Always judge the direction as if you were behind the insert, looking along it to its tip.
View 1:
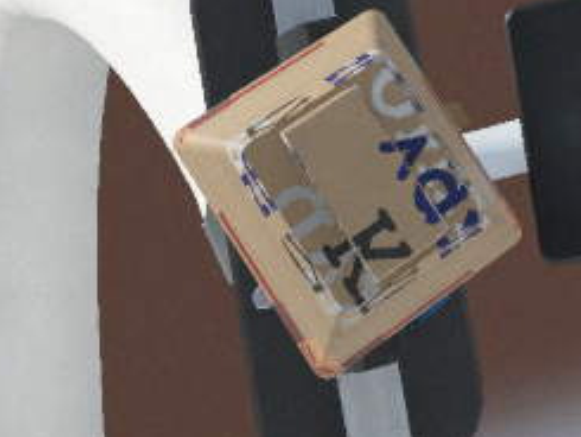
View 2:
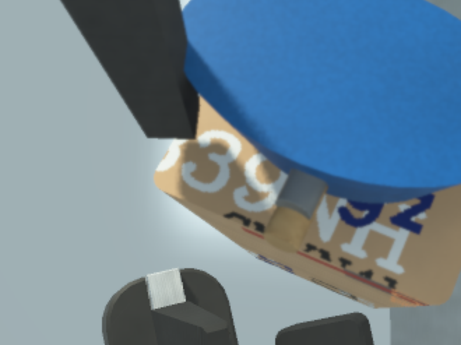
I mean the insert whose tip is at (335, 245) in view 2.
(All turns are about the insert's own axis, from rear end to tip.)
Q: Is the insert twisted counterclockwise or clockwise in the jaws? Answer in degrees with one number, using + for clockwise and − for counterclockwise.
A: 21.6
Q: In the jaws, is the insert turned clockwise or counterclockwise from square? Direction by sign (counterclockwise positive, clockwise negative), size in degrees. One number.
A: -21.6
